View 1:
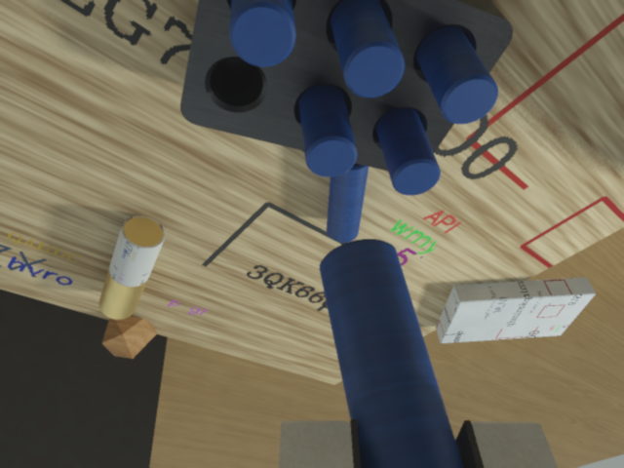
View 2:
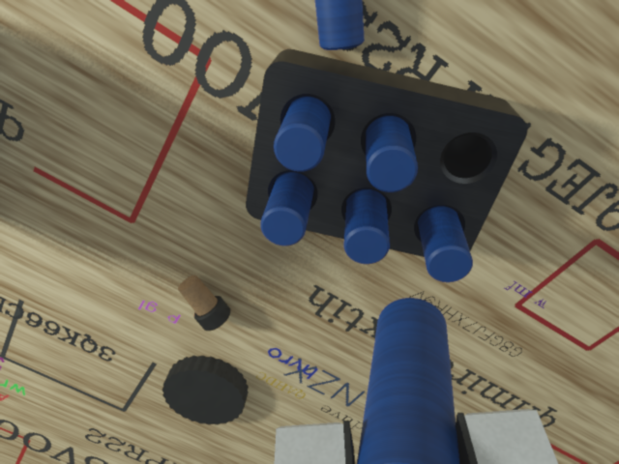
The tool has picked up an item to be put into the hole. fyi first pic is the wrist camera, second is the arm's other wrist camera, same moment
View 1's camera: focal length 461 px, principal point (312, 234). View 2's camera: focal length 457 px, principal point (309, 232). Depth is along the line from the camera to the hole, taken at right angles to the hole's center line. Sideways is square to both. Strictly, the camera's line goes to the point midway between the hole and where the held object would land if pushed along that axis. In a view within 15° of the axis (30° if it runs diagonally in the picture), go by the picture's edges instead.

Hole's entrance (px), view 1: (236, 86)
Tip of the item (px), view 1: (356, 257)
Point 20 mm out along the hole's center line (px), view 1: (235, 119)
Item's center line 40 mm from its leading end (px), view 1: (407, 454)
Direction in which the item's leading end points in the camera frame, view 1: [-0.17, -0.84, 0.51]
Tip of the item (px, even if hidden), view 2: (411, 325)
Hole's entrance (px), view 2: (468, 158)
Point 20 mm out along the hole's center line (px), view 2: (479, 180)
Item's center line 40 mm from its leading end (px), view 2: (408, 451)
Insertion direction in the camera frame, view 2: [0.10, -0.53, 0.84]
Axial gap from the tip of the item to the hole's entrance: 84 mm
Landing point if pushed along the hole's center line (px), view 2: (393, 181)
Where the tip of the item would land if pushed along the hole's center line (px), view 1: (320, 64)

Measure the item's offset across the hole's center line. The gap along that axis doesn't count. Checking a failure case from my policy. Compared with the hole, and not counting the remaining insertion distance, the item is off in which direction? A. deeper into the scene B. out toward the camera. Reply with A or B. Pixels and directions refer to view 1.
B

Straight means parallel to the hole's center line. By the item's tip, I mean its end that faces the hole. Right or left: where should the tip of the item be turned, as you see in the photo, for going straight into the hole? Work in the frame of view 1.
right

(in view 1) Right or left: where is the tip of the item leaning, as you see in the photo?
left

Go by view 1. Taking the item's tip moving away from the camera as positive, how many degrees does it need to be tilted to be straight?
10.1°

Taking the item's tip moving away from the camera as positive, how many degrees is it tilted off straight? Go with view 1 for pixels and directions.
-10.1°

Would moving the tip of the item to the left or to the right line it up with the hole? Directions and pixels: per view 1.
Left

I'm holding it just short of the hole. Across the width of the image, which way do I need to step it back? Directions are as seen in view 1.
To the left.

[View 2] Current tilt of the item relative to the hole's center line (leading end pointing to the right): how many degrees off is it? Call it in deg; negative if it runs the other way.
2.9
